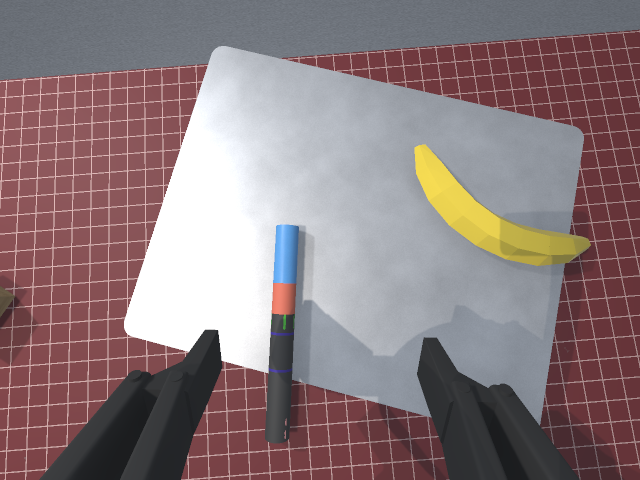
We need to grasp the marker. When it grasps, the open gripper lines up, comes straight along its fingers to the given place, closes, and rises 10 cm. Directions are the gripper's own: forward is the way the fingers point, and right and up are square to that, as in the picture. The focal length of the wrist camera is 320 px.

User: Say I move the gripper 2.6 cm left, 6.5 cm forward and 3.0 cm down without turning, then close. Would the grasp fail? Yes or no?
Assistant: No

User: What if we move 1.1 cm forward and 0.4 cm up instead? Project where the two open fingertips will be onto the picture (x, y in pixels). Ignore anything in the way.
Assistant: [226, 327] and [414, 334]

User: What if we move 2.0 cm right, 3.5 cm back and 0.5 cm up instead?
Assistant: [244, 409] and [507, 419]

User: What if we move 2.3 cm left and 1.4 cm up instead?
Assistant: [165, 323] and [371, 330]

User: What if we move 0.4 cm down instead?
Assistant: [221, 356] and [418, 364]
